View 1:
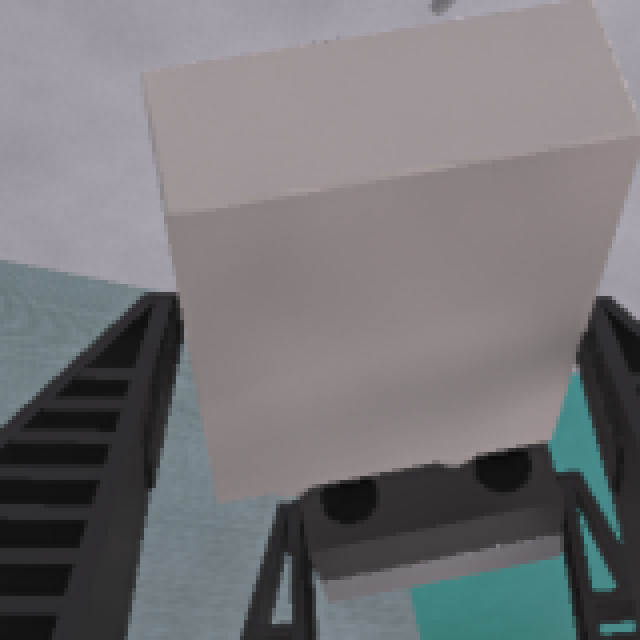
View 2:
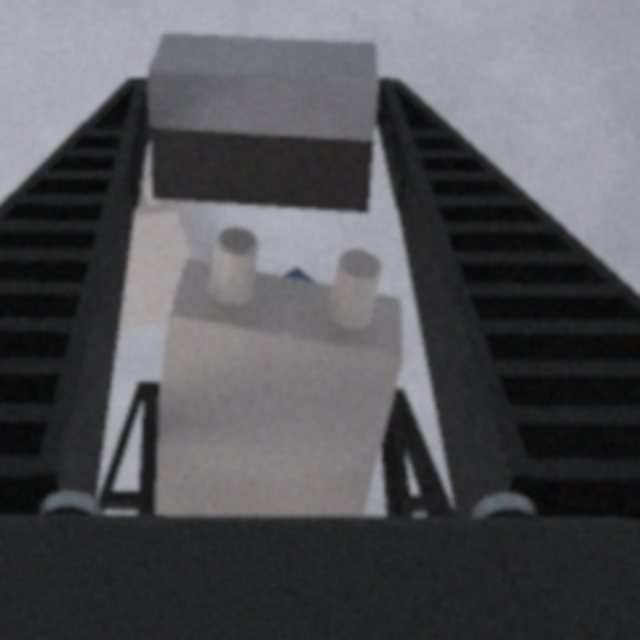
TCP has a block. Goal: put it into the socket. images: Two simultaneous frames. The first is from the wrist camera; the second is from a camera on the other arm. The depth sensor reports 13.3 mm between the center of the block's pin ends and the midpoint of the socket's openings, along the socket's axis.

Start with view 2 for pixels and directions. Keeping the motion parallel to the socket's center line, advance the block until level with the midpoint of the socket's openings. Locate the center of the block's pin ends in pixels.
(301, 185)

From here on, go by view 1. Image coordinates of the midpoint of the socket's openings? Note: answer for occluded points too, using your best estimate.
(425, 480)

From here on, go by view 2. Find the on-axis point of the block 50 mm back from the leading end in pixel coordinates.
(261, 453)

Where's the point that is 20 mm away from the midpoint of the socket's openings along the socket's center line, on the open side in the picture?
(260, 276)

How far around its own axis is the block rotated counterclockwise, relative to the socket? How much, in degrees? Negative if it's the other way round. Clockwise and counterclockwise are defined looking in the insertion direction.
1.8

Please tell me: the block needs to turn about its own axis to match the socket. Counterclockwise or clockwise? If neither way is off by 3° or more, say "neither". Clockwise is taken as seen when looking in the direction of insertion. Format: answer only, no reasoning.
neither

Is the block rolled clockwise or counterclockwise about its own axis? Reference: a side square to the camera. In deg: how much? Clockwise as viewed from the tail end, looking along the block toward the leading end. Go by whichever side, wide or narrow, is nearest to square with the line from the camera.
Clockwise, 2.0°

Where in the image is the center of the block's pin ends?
(299, 250)

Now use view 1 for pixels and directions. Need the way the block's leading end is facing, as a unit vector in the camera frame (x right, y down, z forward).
[0.03, 0.53, 0.85]

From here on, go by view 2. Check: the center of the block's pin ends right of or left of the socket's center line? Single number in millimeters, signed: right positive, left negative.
7

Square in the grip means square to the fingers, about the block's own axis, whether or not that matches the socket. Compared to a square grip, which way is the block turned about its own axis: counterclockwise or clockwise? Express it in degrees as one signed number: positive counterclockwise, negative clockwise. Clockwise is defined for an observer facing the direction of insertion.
12.4

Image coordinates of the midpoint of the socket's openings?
(262, 182)

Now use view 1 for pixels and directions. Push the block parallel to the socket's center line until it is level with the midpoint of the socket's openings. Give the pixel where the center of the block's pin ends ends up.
(378, 491)

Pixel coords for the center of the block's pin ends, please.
(369, 455)

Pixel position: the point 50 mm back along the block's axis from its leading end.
(379, 257)

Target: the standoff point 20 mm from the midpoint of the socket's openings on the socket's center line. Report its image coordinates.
(415, 422)
